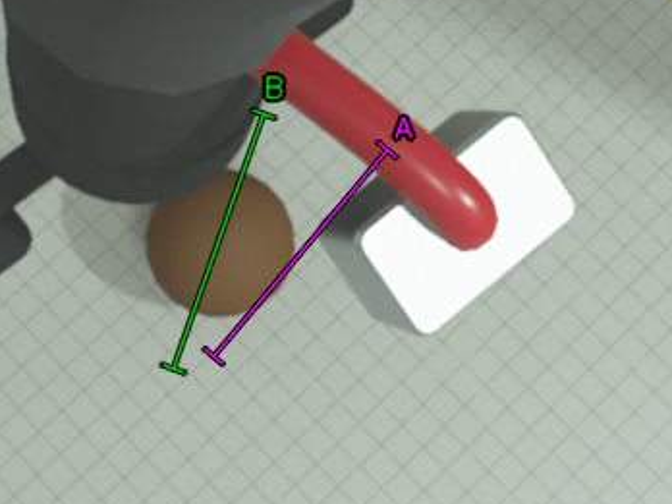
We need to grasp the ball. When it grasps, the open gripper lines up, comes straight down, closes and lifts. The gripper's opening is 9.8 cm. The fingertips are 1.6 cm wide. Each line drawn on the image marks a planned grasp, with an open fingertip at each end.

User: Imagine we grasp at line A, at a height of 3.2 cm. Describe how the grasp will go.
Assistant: A finger catches its edge, and pushes it aside.
